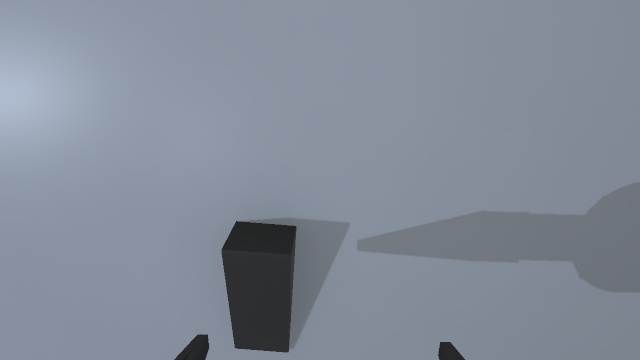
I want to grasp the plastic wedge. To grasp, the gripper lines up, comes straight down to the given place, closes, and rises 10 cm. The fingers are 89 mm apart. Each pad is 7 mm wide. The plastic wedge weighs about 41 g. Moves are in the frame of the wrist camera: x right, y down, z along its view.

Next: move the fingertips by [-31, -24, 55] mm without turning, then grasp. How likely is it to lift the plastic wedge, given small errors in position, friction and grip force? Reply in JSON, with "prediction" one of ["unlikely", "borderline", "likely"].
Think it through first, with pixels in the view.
Open fingertips: [180, 253] and [347, 257]
Their height above the table: 8 mm
Way in: clear.
The fingers overlap it by 19 mm from their tips.
Width at the pads: 32 mm
Once gripped, the pads press on it head-on.
Weight: about 41 g
Center of mass: [261, 282], 16 mm horizontally from the middle of where it's gripped
The pads can hold that.
Answer: {"prediction": "likely"}
